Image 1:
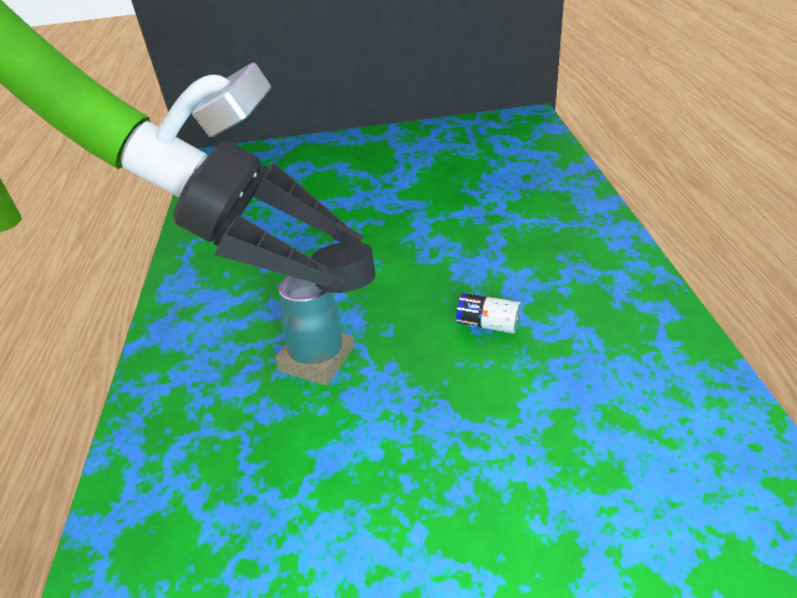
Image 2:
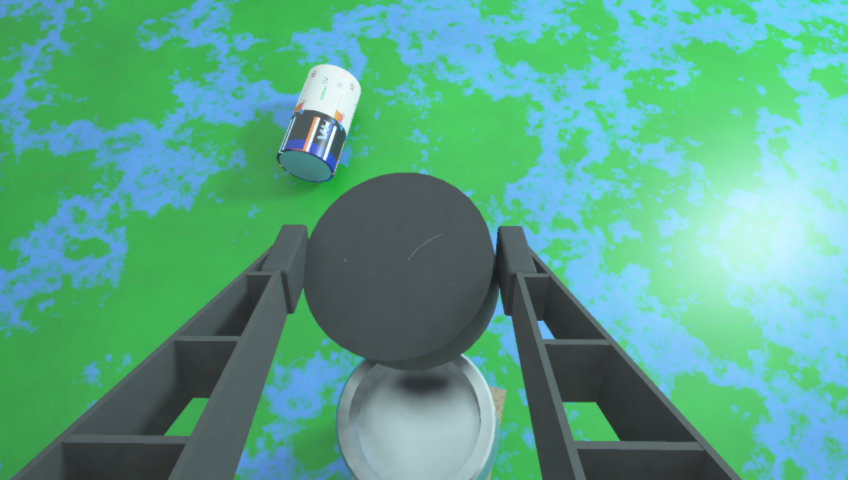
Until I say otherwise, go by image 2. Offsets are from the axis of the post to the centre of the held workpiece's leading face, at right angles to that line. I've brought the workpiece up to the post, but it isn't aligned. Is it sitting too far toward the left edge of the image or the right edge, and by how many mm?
The right edge, 0.7 mm

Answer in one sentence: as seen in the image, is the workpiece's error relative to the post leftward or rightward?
Its error is rightward.

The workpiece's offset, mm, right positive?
0.7 mm

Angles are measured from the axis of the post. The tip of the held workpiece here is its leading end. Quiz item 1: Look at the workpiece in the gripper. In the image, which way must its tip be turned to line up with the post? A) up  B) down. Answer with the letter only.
B

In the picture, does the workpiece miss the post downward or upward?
It misses upward in the picture.

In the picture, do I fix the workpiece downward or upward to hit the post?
Fix it downward in the picture.

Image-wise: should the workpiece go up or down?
Down

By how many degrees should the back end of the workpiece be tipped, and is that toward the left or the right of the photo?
7°, toward the right.
